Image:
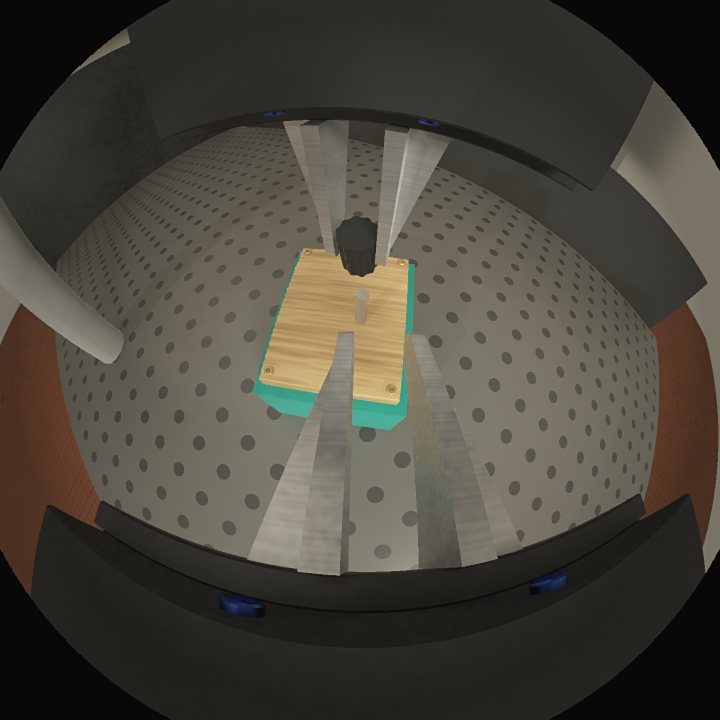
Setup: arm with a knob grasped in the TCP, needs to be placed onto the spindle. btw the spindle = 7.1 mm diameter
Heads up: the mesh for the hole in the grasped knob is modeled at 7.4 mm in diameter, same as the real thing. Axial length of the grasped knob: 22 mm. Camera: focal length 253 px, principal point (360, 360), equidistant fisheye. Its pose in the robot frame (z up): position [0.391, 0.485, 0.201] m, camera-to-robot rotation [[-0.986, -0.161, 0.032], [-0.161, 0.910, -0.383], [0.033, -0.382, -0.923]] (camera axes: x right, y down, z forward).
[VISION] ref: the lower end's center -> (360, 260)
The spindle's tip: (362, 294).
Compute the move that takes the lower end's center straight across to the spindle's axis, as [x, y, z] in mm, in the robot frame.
[-1.5, -4.3, 0.0]
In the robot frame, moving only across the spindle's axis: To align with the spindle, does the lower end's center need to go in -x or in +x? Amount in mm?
1 mm -x
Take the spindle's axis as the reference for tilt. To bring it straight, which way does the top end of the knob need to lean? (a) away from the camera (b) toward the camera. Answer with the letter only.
a
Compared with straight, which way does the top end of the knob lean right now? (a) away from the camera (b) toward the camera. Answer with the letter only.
b
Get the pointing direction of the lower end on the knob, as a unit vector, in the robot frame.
[-0.04, -0.30, -0.95]
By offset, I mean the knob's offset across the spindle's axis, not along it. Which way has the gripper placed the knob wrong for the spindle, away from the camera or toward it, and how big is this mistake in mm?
Toward the camera, 4 mm.
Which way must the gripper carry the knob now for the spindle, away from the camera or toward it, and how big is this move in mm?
Away from the camera, 4 mm.
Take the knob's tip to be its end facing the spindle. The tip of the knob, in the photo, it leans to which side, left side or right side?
right
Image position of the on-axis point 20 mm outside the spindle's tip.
(364, 268)
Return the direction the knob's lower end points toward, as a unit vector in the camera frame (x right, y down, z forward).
[0.05, 0.09, 0.99]
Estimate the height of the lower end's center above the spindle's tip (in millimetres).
29
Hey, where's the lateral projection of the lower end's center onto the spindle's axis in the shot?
(365, 254)
